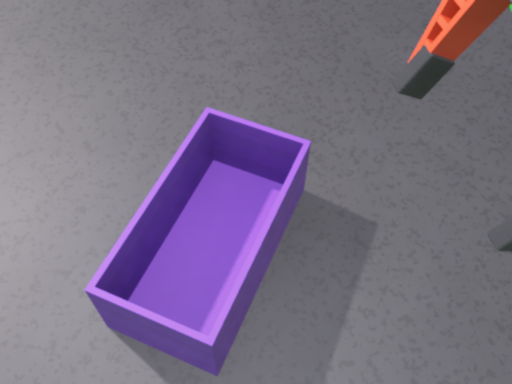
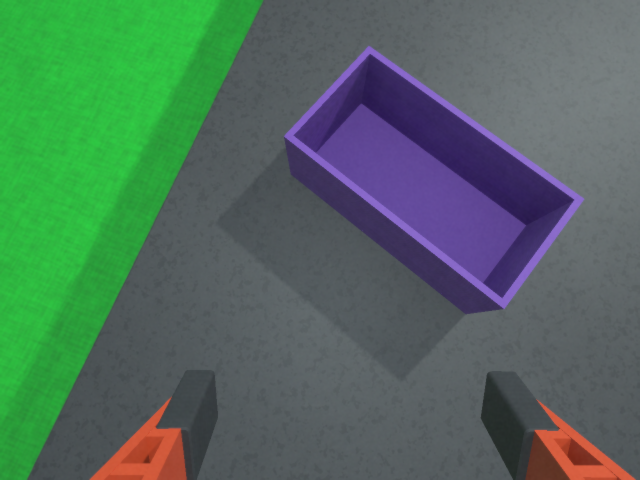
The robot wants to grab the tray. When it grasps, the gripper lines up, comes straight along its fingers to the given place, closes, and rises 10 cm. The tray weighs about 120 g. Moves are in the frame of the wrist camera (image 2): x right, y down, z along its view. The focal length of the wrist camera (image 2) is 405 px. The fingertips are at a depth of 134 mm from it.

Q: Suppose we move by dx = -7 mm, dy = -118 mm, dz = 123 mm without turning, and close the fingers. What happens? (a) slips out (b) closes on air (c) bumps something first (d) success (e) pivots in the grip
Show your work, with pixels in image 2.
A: Open fingertips: (254, 134) and (393, 134)
Their height above the table: 41 mm
Way in: clear.
The fingers overlap it by 24 mm from their tips.
Width at the pads: 19 mm
Once gripped, the pads press on it about 20° from head-on.
Weight: about 120 g
Center of mass: (416, 188)
The pads can hold that.
Answer: d
